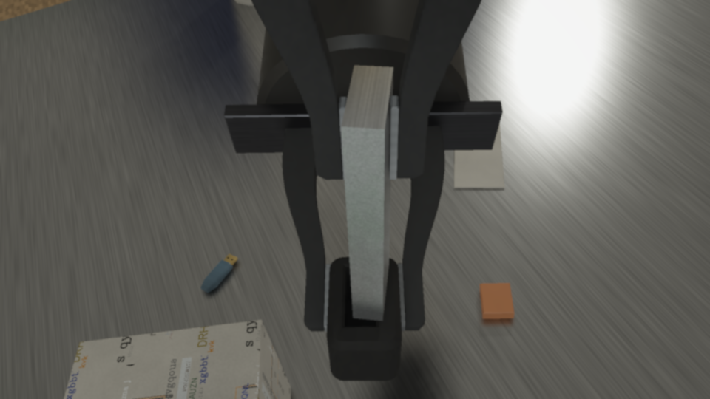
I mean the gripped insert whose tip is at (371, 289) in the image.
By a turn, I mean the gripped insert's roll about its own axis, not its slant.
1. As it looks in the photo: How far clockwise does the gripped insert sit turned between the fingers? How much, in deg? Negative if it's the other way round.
7
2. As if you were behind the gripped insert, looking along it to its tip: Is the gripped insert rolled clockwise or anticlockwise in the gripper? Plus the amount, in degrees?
7 degrees clockwise
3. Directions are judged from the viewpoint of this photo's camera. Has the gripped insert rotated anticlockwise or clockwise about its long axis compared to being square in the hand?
clockwise
